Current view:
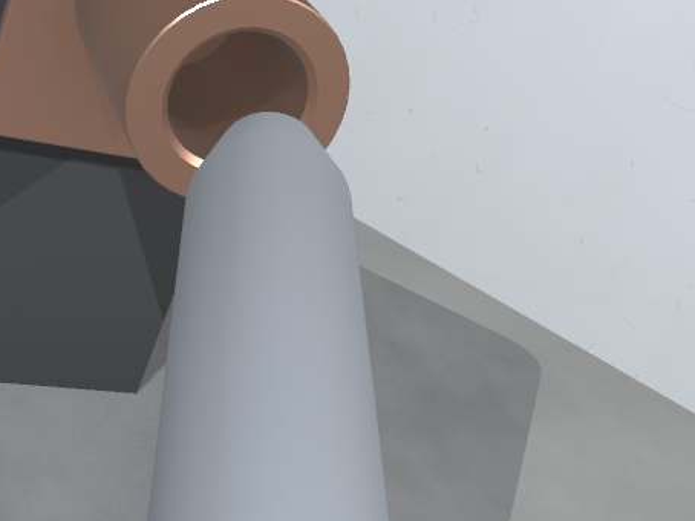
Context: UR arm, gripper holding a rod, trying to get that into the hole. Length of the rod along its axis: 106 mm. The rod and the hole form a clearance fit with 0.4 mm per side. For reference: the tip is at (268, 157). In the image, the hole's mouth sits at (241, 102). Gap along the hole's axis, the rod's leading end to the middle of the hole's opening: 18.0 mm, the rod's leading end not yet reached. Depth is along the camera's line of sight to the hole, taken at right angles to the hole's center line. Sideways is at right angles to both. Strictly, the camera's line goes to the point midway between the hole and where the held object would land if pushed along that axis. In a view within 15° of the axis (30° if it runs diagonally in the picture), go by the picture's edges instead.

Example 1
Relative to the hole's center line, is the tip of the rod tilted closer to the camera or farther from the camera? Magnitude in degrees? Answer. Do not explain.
9° farther

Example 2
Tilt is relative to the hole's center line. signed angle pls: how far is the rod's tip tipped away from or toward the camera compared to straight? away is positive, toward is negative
+9°
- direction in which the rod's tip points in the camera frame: [0.00, -0.42, 0.91]
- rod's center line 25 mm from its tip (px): (268, 237)
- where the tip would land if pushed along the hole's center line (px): (238, 111)
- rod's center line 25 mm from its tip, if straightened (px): (318, 233)
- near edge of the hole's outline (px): (205, 48)

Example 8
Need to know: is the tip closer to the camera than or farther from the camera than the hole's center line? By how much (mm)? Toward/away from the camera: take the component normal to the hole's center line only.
1.3 mm farther

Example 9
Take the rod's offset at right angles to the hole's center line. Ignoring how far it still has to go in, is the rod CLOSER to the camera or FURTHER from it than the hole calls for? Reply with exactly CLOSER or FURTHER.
FURTHER
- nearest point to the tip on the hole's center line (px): (271, 147)

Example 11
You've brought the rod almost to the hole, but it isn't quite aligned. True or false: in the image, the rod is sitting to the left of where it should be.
True

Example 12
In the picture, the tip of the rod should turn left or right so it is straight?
left
